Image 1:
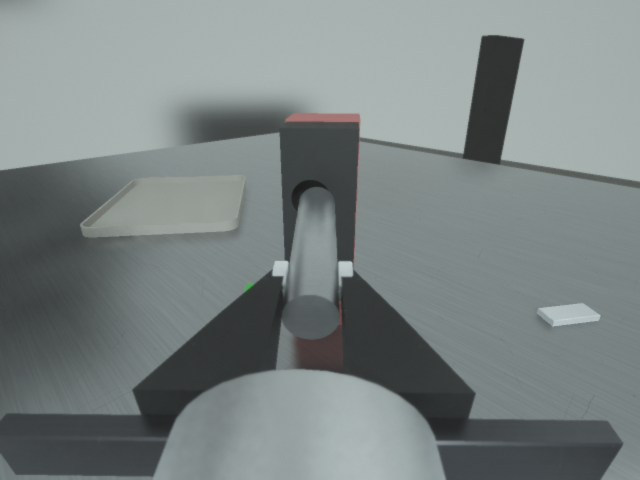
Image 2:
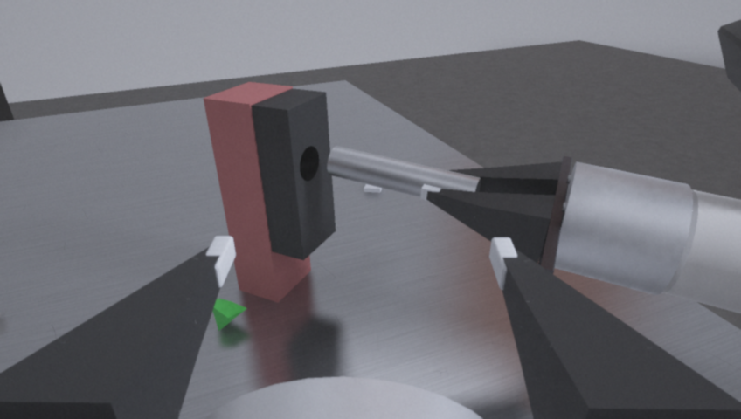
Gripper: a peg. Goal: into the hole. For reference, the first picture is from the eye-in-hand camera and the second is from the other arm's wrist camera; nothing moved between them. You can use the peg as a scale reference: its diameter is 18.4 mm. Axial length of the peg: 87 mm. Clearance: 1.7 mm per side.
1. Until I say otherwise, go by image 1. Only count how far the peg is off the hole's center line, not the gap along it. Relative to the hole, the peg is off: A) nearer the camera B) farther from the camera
A

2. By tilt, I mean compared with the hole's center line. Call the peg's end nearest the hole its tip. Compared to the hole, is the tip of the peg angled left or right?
Left.

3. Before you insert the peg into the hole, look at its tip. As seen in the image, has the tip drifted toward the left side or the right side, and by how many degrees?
The left side, 5 degrees

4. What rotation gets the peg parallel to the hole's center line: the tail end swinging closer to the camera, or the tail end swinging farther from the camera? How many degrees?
4° closer

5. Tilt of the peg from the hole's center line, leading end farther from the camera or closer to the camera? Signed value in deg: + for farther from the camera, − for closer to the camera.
-4
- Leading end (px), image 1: (316, 203)
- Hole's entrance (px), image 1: (310, 199)
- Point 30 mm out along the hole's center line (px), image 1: (304, 218)
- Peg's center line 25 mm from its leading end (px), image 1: (315, 226)
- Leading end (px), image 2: (334, 160)
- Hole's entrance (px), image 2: (309, 163)
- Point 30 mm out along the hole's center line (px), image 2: (352, 171)
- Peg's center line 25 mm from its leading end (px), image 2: (372, 169)
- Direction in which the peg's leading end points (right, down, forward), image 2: [-0.92, -0.24, 0.31]
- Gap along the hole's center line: 1.49 cm
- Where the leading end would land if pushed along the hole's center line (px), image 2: (313, 157)
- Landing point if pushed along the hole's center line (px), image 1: (319, 194)

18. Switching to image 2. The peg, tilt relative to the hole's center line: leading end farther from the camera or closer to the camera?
Closer

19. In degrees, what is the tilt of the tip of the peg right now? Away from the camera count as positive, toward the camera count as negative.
-6°
